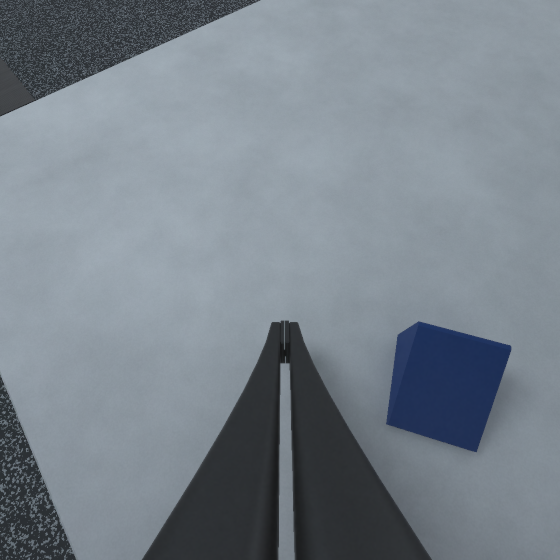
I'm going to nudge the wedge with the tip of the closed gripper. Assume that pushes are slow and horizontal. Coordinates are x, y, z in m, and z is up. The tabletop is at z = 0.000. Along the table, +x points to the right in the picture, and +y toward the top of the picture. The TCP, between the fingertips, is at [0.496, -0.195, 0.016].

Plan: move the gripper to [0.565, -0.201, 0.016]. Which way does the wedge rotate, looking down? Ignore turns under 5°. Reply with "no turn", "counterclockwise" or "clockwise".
clockwise

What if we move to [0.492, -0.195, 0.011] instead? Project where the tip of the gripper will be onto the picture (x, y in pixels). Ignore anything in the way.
[276, 333]

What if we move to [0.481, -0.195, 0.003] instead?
[255, 336]

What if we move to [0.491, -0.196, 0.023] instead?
[273, 327]

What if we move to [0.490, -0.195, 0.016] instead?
[271, 330]

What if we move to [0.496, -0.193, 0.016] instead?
[284, 326]
